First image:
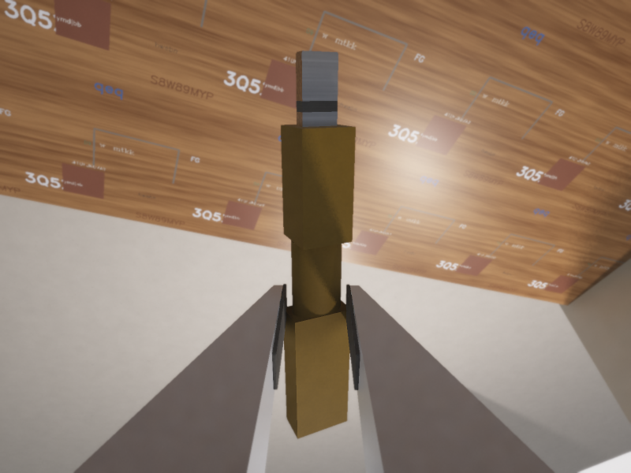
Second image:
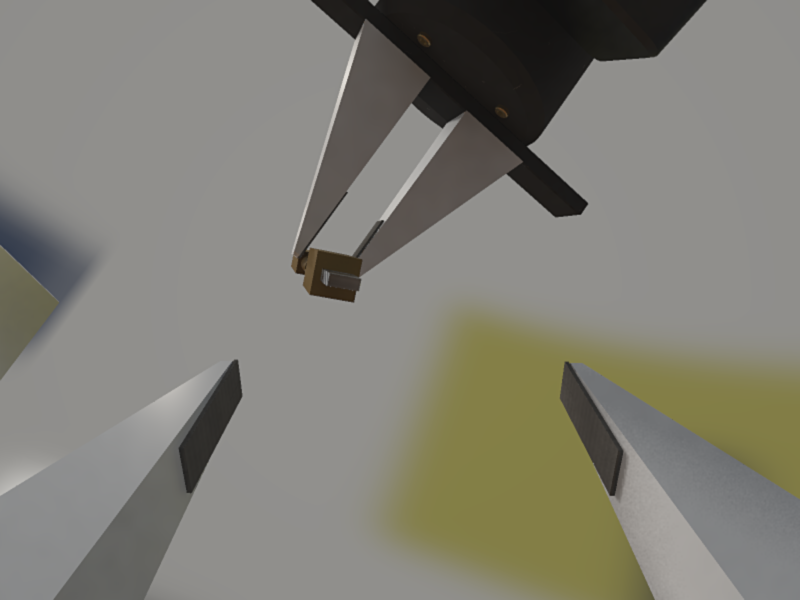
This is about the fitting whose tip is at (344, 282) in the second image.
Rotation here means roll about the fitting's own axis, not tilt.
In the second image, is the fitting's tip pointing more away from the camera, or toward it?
Toward
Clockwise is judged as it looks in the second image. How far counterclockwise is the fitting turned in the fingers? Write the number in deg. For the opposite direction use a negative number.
25
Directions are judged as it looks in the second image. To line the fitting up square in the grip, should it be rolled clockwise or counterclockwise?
Clockwise
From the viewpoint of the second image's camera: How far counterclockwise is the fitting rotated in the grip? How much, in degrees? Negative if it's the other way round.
25
